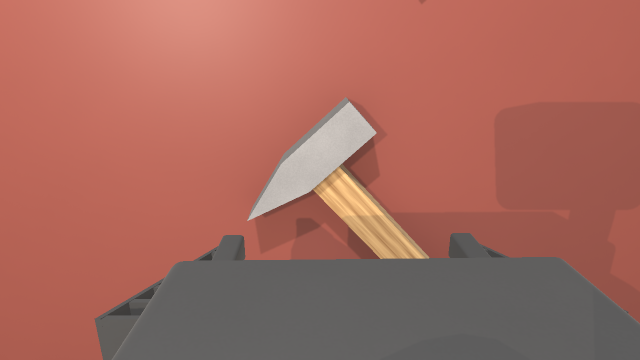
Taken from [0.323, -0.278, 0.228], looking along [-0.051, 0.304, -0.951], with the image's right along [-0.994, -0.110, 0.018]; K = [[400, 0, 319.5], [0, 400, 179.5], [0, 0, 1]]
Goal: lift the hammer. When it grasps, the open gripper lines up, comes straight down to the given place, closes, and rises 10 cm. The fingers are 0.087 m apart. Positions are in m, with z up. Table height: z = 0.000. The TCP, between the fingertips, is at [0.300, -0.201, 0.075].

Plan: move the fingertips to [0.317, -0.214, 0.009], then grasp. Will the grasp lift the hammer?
Yes

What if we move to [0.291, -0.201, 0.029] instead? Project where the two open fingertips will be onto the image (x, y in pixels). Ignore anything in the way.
[275, 207] and [437, 206]

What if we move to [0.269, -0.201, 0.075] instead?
[318, 253] and [520, 251]

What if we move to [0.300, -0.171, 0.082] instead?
[238, 316] and [440, 313]

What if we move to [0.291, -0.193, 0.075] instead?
[266, 264] and [466, 262]

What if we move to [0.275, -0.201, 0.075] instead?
[303, 252] and [505, 250]

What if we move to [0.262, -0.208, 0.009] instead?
[329, 188] and [478, 187]

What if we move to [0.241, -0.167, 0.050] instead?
[365, 294] and [531, 292]
